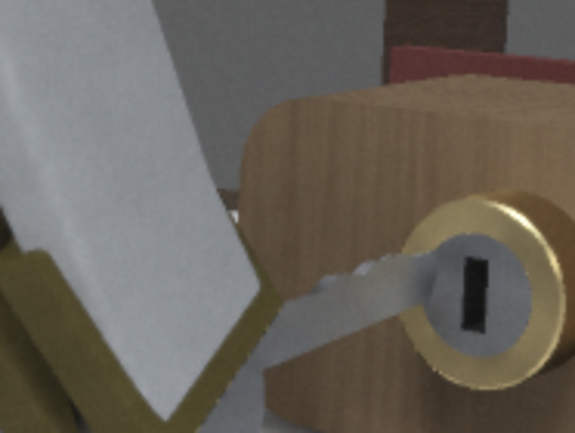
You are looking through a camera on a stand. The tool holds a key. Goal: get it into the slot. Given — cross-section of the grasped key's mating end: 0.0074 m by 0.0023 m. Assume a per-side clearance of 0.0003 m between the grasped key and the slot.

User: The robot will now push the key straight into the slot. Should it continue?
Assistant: No. Swing the key's tail end 3° toward the top of the picture, pivoting on its tip. Twist it 18° clockwise, as seen from its tail end. Shift the key 4.8 mm toward the bottom of the picture and 3.0 mm nearer to the camera. Then slide it straight in.
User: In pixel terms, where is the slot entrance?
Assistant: (475, 295)
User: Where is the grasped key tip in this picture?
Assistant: (426, 261)
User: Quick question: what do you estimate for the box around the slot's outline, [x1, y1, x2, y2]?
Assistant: [461, 256, 489, 334]
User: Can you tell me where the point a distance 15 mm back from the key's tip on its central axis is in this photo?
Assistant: (349, 292)
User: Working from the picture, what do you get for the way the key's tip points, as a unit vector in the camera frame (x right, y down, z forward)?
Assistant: [0.63, -0.19, 0.75]
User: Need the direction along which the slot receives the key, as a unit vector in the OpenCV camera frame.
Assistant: [0.64, -0.14, 0.76]
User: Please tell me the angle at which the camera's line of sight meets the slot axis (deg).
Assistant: 31
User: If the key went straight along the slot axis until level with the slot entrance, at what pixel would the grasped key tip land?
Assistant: (438, 258)
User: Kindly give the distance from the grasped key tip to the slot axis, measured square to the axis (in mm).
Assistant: 5.7
